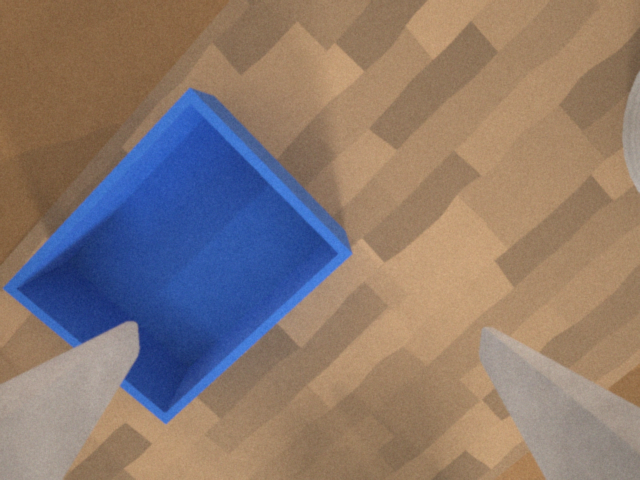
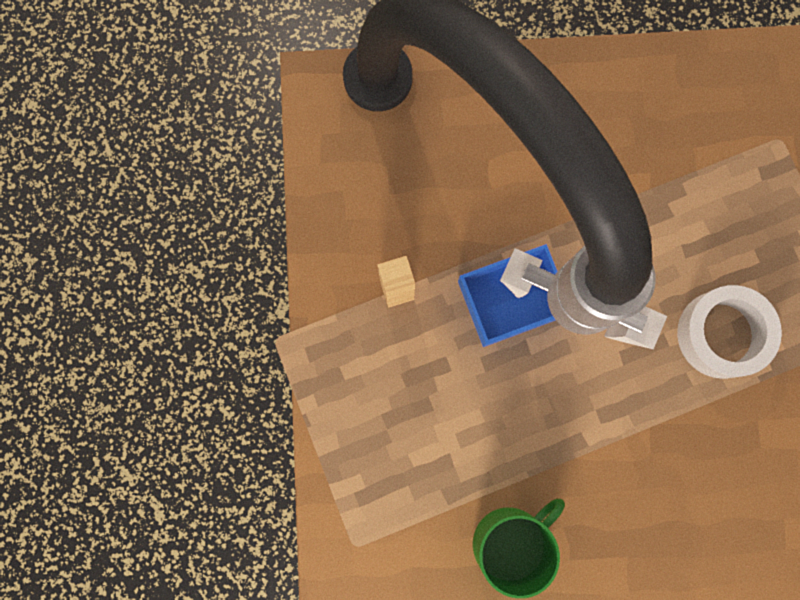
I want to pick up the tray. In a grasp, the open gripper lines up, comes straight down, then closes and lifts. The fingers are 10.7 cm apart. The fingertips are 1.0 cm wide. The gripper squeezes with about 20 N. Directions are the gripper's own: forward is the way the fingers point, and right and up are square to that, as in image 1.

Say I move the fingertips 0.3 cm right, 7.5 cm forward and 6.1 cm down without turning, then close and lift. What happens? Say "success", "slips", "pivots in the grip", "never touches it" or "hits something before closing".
hits something before closing

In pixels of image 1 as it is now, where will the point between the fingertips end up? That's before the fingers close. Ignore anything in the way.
(315, 384)

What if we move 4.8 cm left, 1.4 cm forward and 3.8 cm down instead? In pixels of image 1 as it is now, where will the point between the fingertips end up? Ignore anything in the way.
(175, 416)

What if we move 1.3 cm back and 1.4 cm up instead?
(311, 315)

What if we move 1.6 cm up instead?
(310, 290)
